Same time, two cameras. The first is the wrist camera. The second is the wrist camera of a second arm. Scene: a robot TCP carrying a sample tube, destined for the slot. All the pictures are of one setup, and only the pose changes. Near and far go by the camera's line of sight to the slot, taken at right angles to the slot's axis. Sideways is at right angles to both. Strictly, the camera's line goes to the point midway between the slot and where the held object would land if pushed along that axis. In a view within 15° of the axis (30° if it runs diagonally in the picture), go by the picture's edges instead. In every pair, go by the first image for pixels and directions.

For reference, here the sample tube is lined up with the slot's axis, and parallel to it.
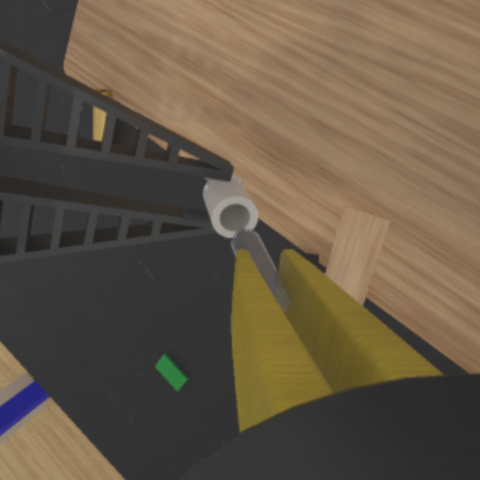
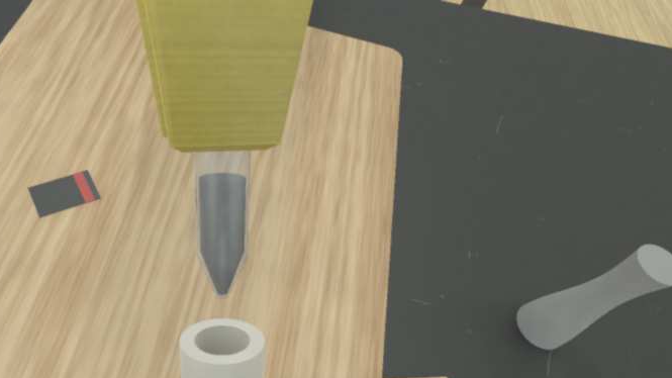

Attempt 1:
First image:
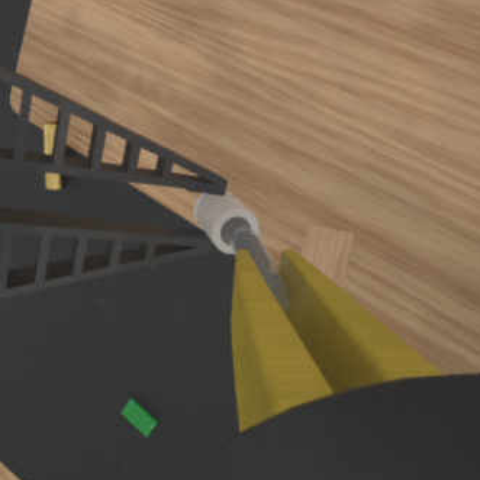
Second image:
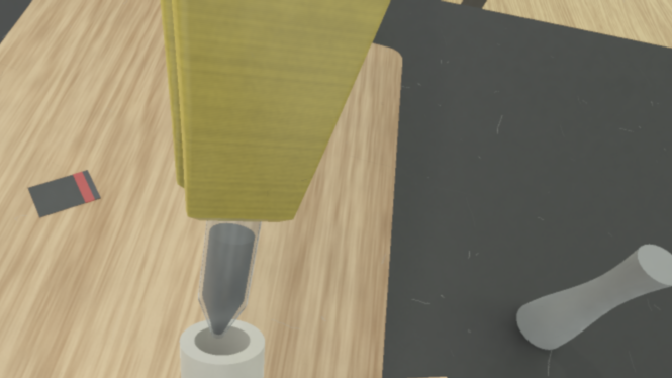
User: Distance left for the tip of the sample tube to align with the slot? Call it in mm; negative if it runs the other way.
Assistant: 1.5
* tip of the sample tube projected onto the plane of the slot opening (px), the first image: (240, 229)
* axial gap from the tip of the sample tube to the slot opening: 0.4 mm

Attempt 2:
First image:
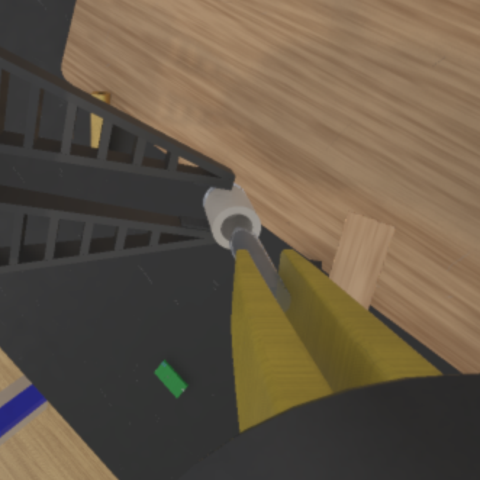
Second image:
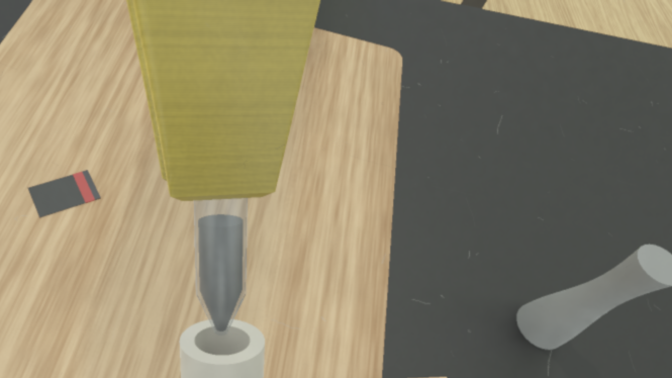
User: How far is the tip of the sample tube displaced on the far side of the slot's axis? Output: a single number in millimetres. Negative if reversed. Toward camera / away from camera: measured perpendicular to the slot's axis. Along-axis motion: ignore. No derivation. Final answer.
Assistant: -0.2
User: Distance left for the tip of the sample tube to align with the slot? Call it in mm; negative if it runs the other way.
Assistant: 0.1
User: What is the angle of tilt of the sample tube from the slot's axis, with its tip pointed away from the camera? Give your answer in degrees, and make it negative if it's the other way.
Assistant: -1
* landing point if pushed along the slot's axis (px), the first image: (236, 227)
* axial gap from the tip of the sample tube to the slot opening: 1.7 mm

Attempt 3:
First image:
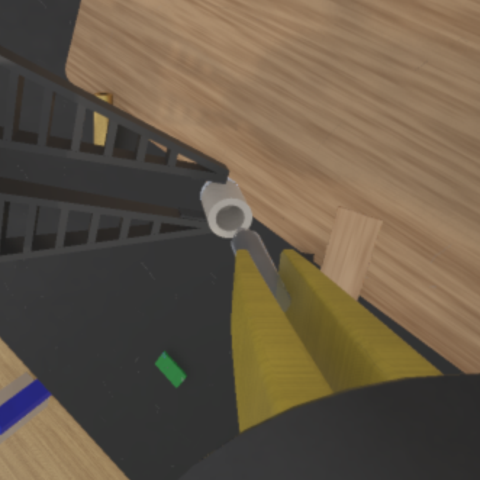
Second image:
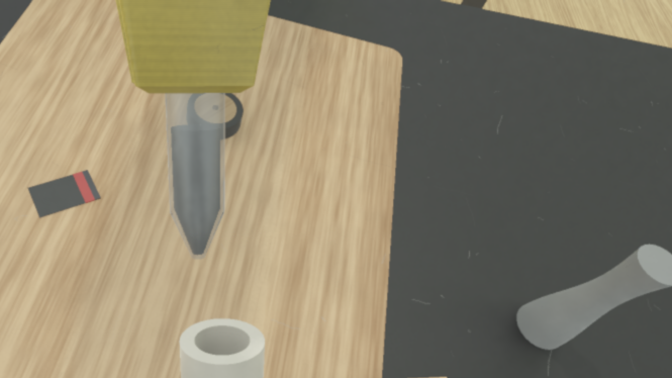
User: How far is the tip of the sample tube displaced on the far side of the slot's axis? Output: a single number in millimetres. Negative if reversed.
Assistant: -4.3
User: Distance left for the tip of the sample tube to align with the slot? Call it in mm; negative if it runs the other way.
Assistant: 1.7
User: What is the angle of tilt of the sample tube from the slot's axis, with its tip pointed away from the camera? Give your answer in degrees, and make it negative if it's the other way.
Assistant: 0
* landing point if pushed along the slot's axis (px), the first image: (230, 207)
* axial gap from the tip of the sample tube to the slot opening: 18.4 mm

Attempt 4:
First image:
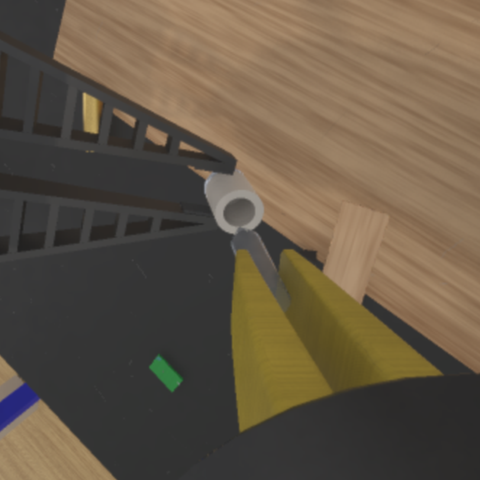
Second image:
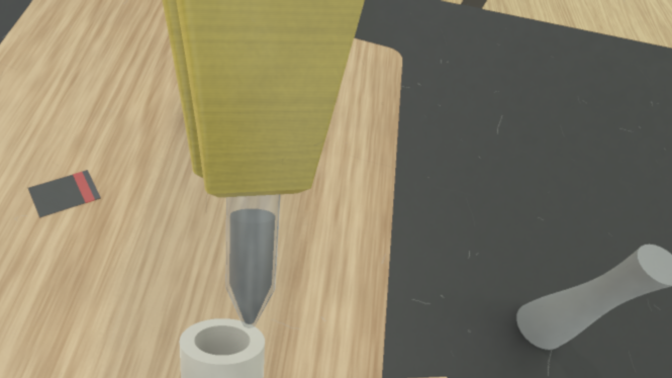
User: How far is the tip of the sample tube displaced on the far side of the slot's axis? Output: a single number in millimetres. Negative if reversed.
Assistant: 5.0
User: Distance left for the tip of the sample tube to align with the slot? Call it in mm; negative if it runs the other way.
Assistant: -2.5
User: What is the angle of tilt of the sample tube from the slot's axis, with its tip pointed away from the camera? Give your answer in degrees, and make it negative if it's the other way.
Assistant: 1
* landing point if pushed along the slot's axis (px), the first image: (238, 226)
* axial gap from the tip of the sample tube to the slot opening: 2.6 mm
